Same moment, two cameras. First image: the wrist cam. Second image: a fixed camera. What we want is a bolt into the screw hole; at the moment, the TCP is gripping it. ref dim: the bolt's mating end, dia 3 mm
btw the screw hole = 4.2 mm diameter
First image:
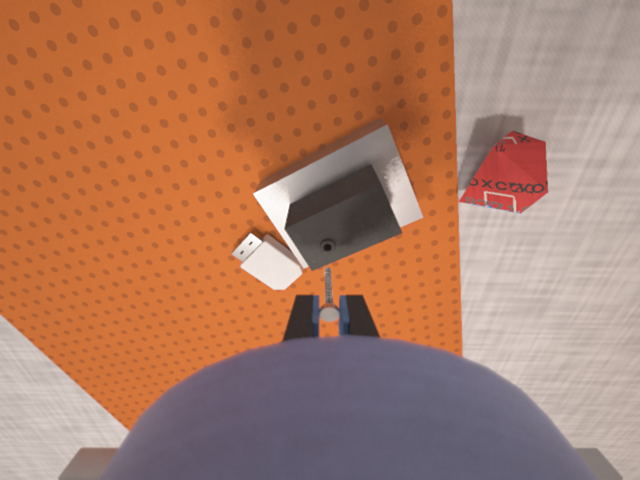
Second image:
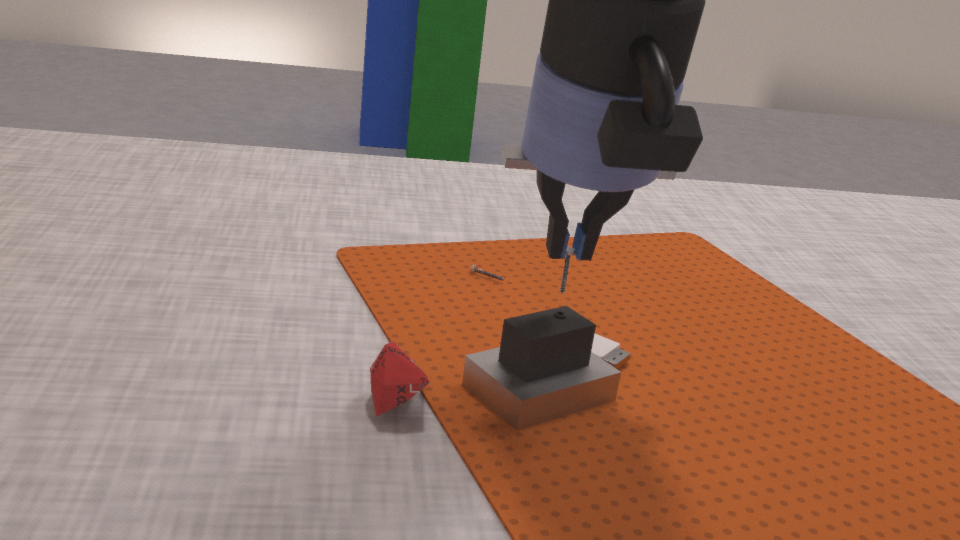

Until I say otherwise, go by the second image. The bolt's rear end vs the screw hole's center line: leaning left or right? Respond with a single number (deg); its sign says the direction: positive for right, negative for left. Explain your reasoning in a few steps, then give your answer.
Tip at [562, 291]
20 mm back along its center line: [567, 260]
If it were straight, that would be at [567, 260]
The difference has a component of 0.0 px right
At about 1.73 px/mm, that's 0.0 / 1.73 = 0.0 mm
Its rear end leans asin(0.0 / 20) = 0° that way
So: 0
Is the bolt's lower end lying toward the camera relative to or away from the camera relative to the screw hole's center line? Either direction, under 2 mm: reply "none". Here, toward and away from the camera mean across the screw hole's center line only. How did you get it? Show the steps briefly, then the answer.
The second image: tip at [562, 291], screw hole at [560, 313]
The first image: tip at [327, 269], screw hole at [327, 247]
Let g be the gap along the axis, d the offset away from the second image's camera, and s the offset to the right in the second image
s ≈ -0.9 mm
In the second image it looks 12.7 mm out along the axis: 0.91 g + 0.42 d = 12.7
In the first image it looks 9.6 mm out along the axis: 0.53 g + 0.8 d - 0.27 s = 9.6
Solving: g = 12.3 mm, d = 3.5 mm
So: Away
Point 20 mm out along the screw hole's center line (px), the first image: [328, 273]
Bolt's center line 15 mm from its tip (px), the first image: [328, 292]
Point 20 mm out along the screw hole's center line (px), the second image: [565, 282]
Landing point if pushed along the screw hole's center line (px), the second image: [559, 310]
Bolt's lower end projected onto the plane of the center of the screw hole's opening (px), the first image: [327, 254]
